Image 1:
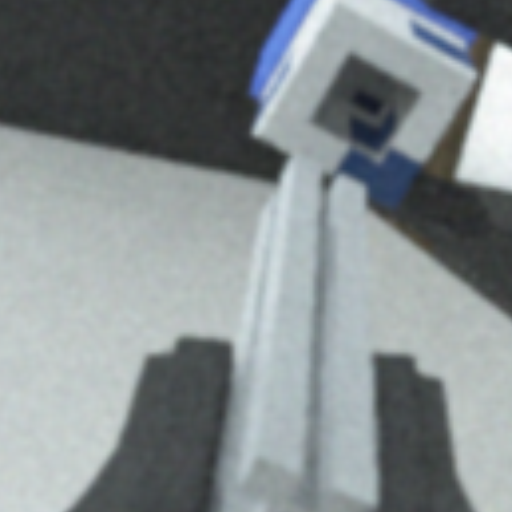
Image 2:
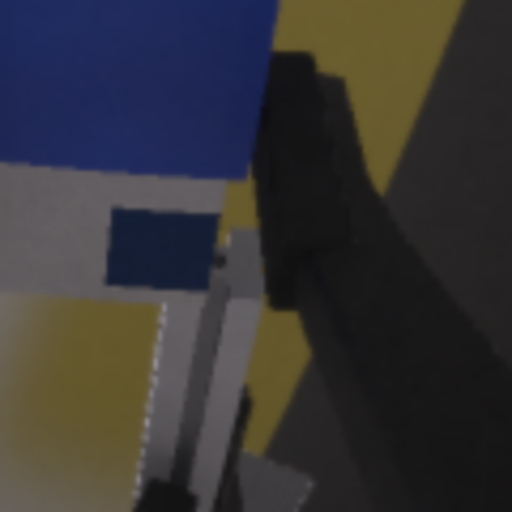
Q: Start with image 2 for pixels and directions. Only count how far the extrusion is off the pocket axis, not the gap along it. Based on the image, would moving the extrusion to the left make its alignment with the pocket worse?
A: No
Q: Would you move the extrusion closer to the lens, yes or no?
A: Yes
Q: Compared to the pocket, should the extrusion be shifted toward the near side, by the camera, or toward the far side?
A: Toward the near side, 1 mm.
